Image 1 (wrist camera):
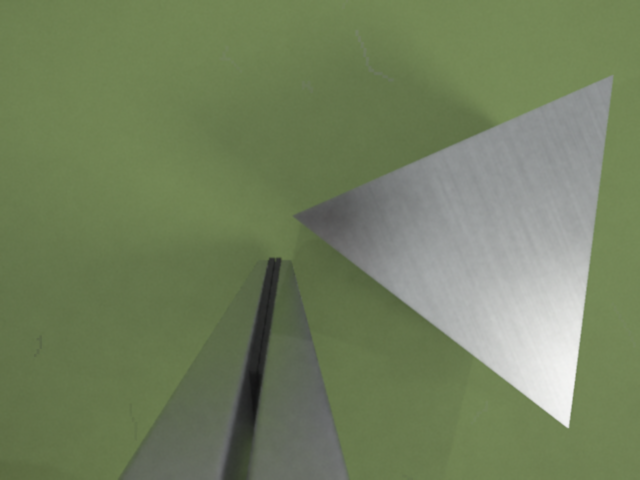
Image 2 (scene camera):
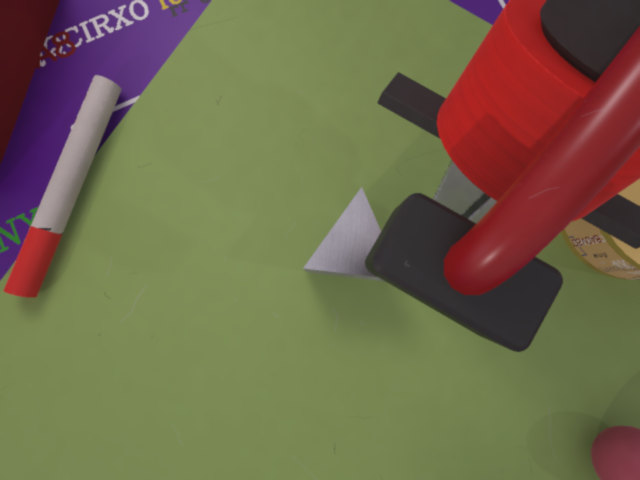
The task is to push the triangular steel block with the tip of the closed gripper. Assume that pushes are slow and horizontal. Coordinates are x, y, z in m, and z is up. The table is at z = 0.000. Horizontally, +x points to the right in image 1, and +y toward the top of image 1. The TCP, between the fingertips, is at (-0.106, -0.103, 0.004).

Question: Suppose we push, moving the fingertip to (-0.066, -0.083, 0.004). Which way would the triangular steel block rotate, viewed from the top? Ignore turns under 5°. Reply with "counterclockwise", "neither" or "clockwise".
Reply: clockwise

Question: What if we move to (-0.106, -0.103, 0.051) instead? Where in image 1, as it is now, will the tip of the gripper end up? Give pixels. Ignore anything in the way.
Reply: (242, 346)

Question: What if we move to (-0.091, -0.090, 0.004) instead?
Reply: (339, 229)
